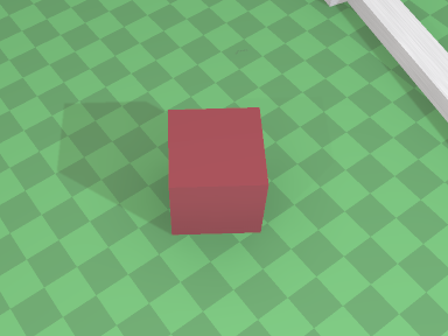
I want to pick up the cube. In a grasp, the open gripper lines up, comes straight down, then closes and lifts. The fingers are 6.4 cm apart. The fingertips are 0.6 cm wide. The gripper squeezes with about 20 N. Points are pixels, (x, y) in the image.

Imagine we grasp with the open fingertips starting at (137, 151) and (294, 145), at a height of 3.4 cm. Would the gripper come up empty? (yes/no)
no
